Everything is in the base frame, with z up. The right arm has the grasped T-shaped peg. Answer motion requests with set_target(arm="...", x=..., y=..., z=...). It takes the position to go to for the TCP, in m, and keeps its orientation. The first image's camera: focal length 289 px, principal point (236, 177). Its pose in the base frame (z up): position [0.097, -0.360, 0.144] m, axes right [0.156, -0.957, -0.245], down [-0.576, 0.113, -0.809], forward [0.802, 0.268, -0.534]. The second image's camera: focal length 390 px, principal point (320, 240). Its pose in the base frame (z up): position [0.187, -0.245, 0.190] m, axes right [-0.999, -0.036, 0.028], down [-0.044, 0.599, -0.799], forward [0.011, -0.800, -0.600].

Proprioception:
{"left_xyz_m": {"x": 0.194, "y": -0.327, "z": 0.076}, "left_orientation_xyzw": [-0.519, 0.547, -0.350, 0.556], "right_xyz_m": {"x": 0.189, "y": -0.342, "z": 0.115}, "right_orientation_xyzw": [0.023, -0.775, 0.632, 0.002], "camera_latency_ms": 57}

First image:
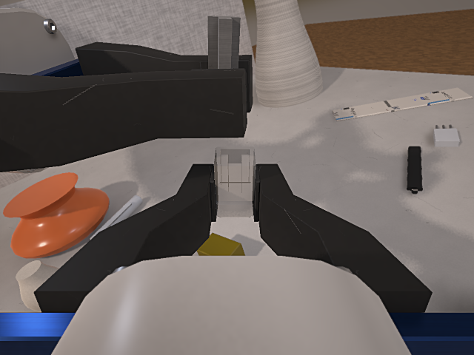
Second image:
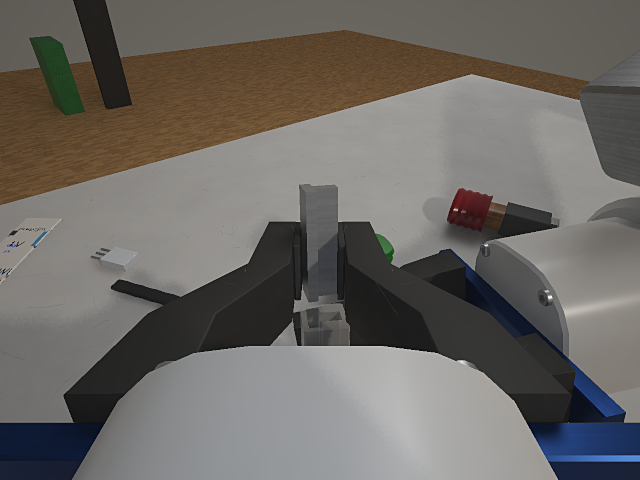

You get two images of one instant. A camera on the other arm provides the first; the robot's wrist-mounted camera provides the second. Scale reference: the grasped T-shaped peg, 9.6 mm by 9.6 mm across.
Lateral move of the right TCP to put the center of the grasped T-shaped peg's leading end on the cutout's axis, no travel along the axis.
set_target(arm="right", x=0.188, y=-0.346, z=0.114)
